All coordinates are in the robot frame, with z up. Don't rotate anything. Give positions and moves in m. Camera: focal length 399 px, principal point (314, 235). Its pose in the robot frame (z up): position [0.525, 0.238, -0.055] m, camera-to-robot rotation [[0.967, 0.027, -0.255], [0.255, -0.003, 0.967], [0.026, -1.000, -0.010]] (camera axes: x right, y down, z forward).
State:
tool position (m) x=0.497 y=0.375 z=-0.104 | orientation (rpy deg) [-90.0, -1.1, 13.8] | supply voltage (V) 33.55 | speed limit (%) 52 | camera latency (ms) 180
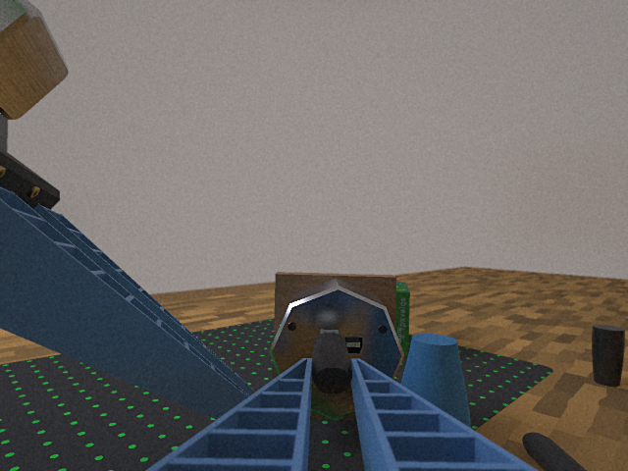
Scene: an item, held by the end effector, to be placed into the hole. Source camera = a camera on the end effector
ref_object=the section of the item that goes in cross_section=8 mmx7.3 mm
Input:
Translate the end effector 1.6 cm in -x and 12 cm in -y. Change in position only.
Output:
x=-0.016 y=-0.120 z=0.000
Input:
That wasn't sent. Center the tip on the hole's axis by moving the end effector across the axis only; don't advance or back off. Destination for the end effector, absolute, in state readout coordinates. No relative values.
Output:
x=0.509 y=0.378 z=-0.110
